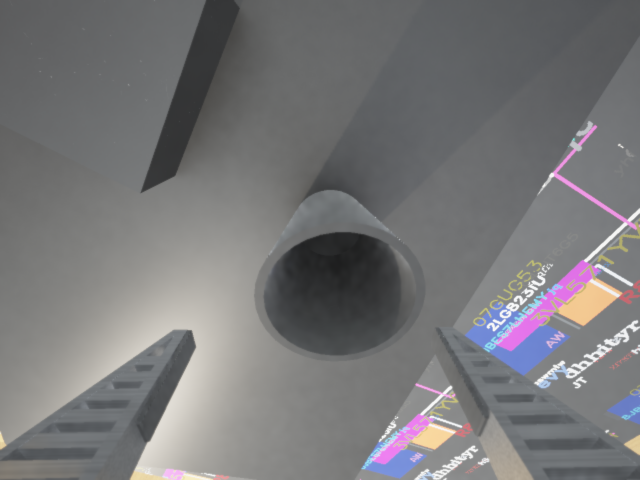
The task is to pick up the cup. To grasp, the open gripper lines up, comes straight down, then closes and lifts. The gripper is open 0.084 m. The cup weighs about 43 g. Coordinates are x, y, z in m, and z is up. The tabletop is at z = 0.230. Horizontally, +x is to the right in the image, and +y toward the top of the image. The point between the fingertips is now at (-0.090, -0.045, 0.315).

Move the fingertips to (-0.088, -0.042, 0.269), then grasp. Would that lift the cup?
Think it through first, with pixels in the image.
Open fingertips: (234, 263) and (401, 263)
Their height above the table: 0.039 m
Way in: clear.
The fingers overlap it by 0.035 m from their tips.
Width at the pads: 0.062 m
Once gripped, the pads press on it about 10° from head-on.
Weight: about 43 g
Center of mass: (333, 252), 0.004 m horizontally from the middle of where it's gripped
The pads can hold that.
Answer: Yes.

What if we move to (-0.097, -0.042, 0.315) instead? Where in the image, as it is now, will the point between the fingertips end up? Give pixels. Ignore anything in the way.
(294, 329)

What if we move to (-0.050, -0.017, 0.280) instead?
(406, 226)

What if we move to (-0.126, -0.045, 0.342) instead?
(178, 416)

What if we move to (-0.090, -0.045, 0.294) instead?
(314, 299)

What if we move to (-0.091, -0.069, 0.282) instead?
(313, 323)

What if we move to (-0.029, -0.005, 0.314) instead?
(517, 231)

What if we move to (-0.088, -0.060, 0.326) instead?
(321, 395)

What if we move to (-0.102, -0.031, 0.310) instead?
(278, 295)
